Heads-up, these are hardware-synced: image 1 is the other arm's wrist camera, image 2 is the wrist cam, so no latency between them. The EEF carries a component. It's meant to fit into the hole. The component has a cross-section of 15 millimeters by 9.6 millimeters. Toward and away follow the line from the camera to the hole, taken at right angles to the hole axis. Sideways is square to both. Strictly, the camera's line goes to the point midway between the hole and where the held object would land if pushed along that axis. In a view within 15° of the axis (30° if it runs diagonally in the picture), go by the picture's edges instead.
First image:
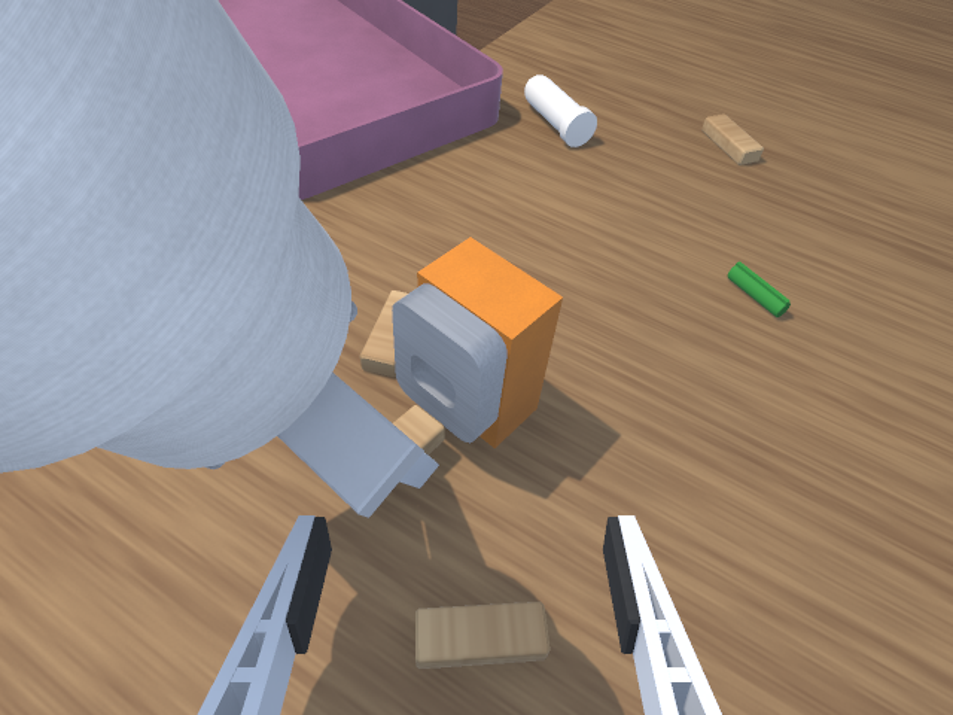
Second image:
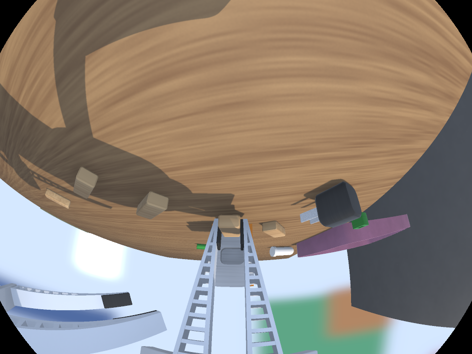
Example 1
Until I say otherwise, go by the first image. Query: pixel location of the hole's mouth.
[432, 381]
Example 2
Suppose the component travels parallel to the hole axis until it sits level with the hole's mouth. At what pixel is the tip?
[433, 419]
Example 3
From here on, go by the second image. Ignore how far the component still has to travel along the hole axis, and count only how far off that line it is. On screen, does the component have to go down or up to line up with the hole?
Down
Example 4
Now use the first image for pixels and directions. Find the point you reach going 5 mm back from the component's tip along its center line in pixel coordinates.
[420, 430]
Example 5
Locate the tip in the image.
[430, 421]
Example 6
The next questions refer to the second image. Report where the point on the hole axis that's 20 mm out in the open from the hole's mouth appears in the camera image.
[231, 254]
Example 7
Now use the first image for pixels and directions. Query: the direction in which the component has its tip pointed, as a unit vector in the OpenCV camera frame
[0.64, -0.54, 0.55]
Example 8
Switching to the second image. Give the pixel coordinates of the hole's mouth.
[232, 256]
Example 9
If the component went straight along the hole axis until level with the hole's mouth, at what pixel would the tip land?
[231, 232]
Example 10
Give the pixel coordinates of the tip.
[231, 231]
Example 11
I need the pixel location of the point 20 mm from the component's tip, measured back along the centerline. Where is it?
[230, 227]
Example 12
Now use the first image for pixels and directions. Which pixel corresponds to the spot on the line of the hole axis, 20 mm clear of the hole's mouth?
[388, 417]
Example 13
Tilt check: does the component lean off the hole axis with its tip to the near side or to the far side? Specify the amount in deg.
2 degrees to the far side
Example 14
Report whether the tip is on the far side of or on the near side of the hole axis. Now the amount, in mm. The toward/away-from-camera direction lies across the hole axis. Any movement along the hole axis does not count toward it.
19.3 mm to the far side
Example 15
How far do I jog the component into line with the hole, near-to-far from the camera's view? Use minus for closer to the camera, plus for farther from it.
-19.3 mm
